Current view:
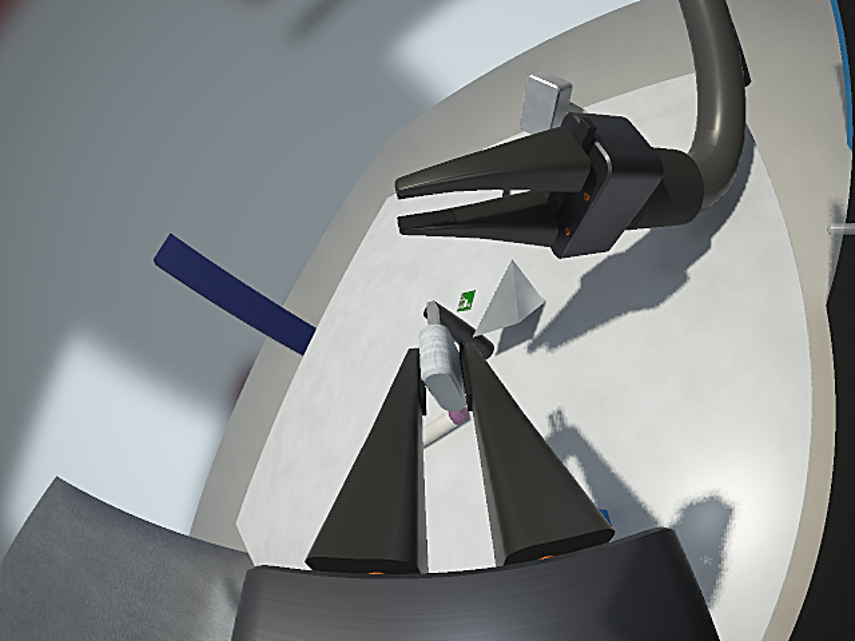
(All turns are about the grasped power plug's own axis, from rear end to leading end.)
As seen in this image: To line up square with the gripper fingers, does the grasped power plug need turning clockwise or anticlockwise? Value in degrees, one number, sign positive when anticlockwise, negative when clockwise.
-13.4
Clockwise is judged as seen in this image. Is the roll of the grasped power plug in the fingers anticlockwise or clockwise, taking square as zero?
Anticlockwise
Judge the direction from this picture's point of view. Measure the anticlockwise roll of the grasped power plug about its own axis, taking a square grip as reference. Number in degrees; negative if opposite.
13.4
